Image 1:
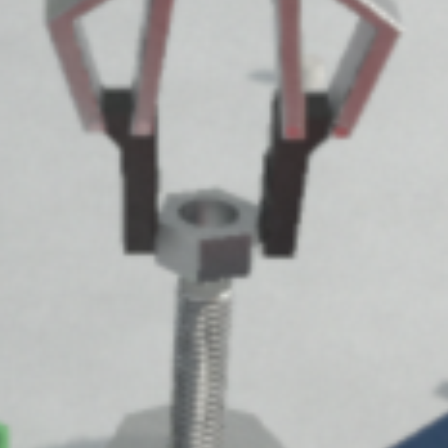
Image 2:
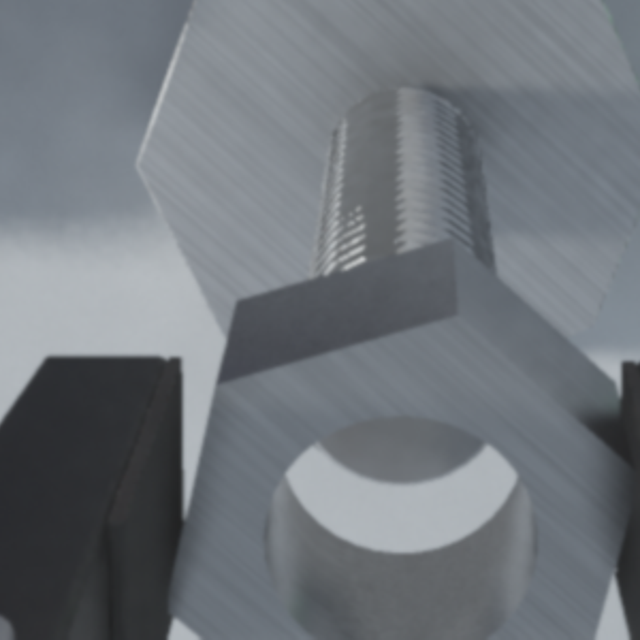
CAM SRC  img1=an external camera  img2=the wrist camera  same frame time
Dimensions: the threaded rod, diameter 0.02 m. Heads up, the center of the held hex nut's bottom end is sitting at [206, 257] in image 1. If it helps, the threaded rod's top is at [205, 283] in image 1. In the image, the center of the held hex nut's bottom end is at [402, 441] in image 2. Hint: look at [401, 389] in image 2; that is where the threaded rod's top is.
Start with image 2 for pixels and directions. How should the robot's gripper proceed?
It's lined up and straight, so push it straight on.

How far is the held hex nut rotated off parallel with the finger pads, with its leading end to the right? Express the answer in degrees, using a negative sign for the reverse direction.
0

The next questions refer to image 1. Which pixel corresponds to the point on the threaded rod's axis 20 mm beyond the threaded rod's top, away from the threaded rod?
[208, 232]

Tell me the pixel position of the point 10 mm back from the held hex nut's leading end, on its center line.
[207, 231]

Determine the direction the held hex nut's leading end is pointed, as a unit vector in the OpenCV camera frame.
[-0.01, 0.90, 0.43]

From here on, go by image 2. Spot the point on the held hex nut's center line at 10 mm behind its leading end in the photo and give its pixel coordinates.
[401, 498]

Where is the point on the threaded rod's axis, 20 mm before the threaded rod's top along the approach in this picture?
[400, 494]

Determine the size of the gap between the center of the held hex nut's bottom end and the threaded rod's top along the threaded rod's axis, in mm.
10.4 mm

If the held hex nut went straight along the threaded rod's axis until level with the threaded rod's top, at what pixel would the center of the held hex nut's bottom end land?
[402, 389]

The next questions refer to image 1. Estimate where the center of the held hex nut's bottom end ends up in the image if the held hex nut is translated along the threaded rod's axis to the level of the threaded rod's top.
[204, 283]
